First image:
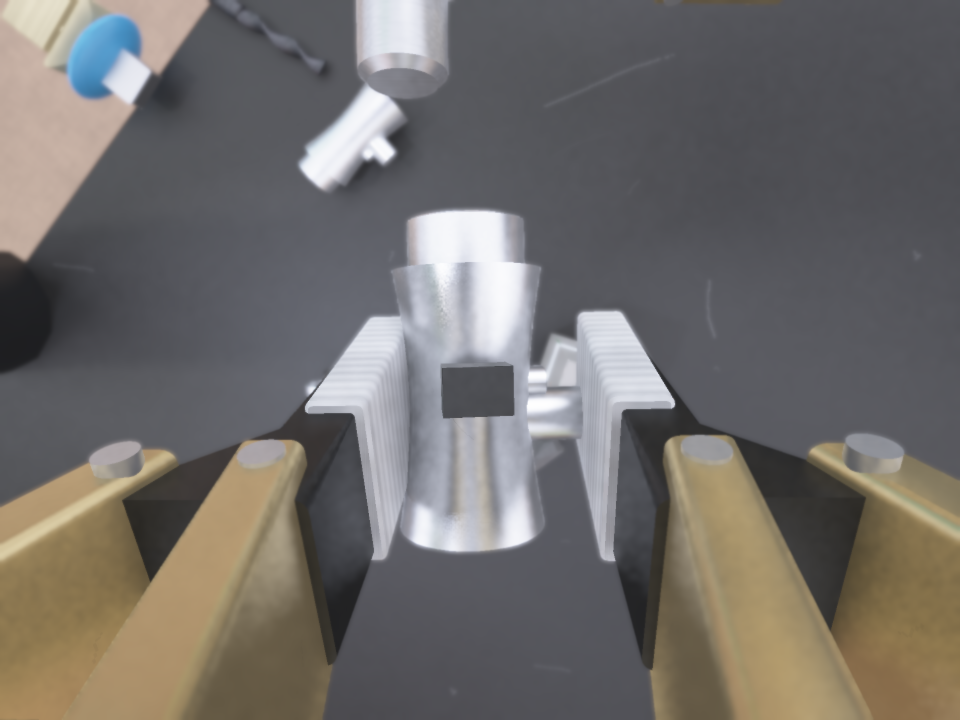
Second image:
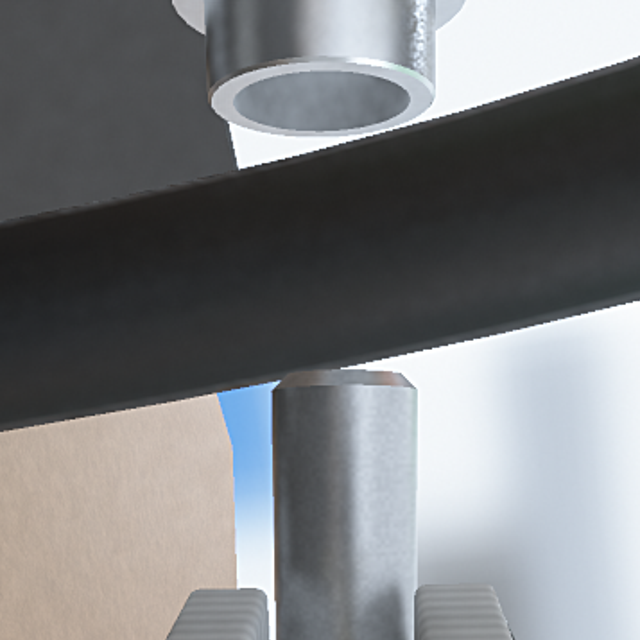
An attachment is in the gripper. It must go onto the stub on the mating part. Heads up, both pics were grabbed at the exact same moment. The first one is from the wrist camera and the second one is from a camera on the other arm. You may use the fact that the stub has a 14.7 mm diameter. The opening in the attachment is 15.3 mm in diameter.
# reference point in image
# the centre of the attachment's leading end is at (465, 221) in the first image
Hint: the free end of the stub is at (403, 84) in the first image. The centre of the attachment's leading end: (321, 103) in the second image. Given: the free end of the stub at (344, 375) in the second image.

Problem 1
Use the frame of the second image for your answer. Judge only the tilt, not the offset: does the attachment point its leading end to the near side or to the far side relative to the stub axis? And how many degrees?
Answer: 1° to the far side
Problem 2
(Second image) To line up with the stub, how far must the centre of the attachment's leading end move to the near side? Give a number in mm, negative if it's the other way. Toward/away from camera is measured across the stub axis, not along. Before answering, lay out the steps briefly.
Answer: The second image: leading end at (321, 103), stub at (344, 375)
The first image: leading end at (465, 221), stub at (403, 84)
Let g be the gap along the axis, d the offset away from the second image's camera, and s the offset to the right in the second image
s ≈ -1.9 mm
In the second image it looks 22.8 mm out along the axis: 1.0 g - 0.09 d = 22.8
In the first image it looks 10.0 mm across the axis (right is positive): -0.98 d - 0.2 s = 10.0
Solving: g = 21.9 mm, d = -9.8 mm
So: -9.8
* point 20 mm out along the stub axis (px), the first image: (404, 208)
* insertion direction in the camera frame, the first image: [0.00, -1.00, -0.06]
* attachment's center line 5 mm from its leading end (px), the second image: (320, 40)
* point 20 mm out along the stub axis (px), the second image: (343, 162)
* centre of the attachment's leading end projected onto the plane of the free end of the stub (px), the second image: (324, 365)
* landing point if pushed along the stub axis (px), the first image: (464, 87)
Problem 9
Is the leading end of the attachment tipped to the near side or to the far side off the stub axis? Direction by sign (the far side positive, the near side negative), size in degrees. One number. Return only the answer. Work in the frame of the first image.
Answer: -1
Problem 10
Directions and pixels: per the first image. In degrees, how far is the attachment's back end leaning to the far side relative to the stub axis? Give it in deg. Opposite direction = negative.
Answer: 1
